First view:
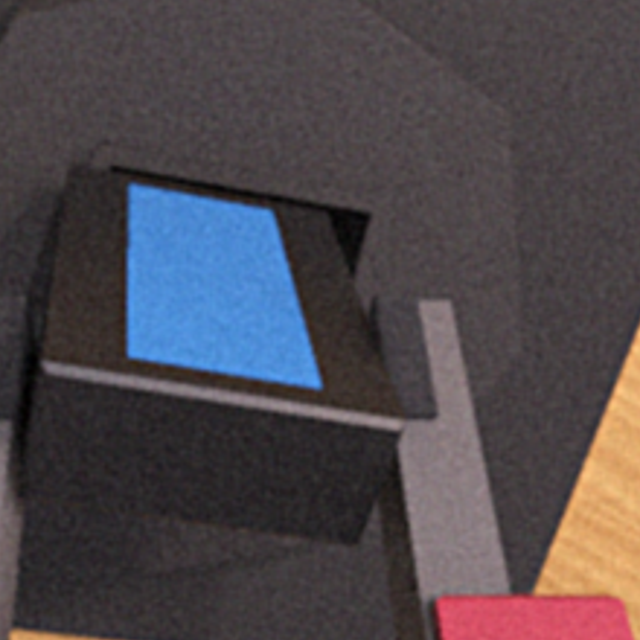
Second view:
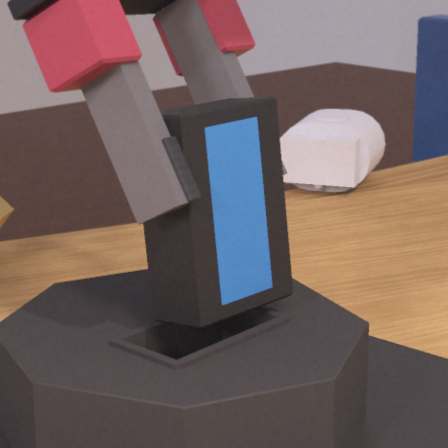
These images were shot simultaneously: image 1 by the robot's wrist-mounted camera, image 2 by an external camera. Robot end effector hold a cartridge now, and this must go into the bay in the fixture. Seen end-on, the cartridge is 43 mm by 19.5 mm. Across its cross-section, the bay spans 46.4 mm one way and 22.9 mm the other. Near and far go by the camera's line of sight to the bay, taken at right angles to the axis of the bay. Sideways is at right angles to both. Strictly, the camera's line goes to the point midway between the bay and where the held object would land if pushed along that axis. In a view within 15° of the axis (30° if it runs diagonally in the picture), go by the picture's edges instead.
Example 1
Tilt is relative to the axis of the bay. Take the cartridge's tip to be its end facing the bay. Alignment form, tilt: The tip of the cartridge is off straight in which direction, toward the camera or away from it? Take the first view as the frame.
The tip is off straight by 6° toward the camera.

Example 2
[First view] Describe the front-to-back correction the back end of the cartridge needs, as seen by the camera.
Leaning toward the camera

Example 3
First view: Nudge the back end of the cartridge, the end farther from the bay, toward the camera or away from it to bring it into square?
Toward the camera

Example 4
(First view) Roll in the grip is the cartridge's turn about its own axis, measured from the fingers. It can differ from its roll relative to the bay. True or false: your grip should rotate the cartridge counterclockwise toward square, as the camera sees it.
True

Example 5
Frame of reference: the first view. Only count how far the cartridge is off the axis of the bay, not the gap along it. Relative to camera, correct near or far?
Far

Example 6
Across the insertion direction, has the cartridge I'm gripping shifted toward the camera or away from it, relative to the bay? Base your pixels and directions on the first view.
It has shifted toward the camera.

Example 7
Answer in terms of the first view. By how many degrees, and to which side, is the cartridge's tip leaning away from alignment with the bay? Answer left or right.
5 degrees, right

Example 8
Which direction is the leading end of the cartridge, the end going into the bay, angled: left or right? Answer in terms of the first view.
right

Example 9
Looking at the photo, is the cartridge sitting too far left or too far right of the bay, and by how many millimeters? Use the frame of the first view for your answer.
Too far left, 6 mm

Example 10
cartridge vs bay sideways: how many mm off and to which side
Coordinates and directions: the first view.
6 mm, left

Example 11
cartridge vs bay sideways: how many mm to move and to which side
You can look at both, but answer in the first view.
6 mm, right
